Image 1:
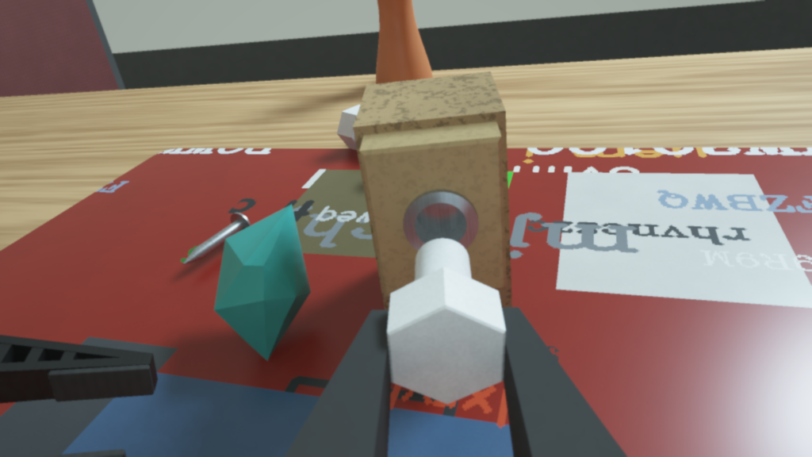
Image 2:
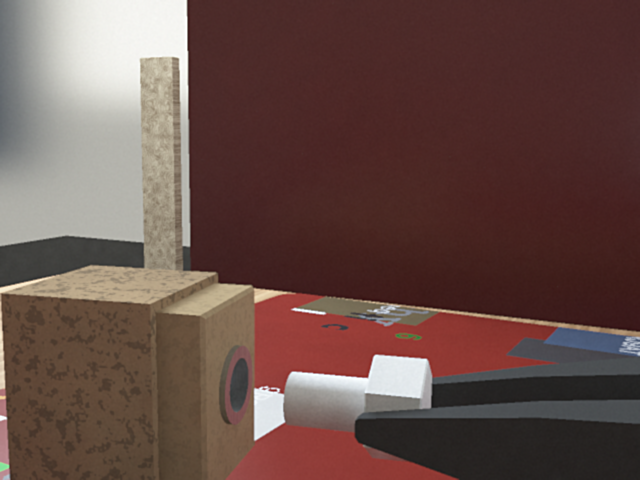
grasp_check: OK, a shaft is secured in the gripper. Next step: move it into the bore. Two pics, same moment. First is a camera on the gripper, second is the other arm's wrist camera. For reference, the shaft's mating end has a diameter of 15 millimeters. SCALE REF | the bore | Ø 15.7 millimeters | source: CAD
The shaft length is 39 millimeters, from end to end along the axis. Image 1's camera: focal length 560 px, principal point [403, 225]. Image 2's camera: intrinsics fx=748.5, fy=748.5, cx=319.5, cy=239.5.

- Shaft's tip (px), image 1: [442, 261]
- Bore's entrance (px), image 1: [440, 225]
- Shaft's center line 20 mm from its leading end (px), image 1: [444, 305]
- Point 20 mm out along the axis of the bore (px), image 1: [442, 262]
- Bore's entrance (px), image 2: [239, 384]
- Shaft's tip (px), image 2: [290, 398]
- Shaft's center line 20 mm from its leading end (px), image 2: [359, 405]
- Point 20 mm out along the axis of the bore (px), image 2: [305, 391]
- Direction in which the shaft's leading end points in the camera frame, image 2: [-0.97, -0.04, 0.25]
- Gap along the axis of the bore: 15.7 mm
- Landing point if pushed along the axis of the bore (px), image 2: [239, 393]
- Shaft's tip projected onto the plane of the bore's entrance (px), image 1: [440, 232]

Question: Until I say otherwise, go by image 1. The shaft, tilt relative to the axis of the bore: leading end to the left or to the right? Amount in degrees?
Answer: 0°

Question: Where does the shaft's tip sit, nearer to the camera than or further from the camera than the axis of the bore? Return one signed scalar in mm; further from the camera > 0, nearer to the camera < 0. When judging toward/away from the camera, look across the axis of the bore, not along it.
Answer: +2.4

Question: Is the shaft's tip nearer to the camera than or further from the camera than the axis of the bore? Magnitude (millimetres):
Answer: Further, 2.4 mm
